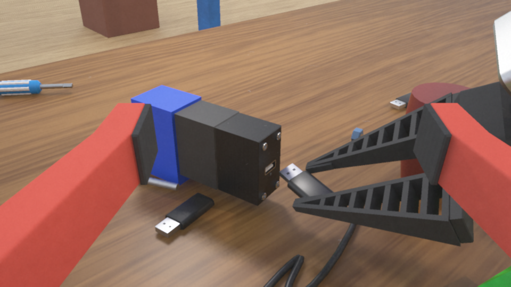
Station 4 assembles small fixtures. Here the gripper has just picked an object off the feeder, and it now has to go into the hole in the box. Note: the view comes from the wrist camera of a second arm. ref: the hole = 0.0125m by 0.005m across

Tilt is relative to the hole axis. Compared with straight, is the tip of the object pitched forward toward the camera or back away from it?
The tip is pitched back away from the camera.

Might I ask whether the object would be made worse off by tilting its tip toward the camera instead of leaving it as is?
No

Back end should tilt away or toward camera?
away

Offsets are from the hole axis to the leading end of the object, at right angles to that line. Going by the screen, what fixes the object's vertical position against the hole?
Bring it lower

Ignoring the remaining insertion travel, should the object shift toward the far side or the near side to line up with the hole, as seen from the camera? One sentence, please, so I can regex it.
It should shift toward the near side.

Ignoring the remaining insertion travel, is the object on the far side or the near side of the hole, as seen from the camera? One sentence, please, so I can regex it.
It is on the far side.

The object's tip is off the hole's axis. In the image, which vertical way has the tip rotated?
Up

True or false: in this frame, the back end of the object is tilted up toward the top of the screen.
False

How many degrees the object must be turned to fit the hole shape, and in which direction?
15° clockwise
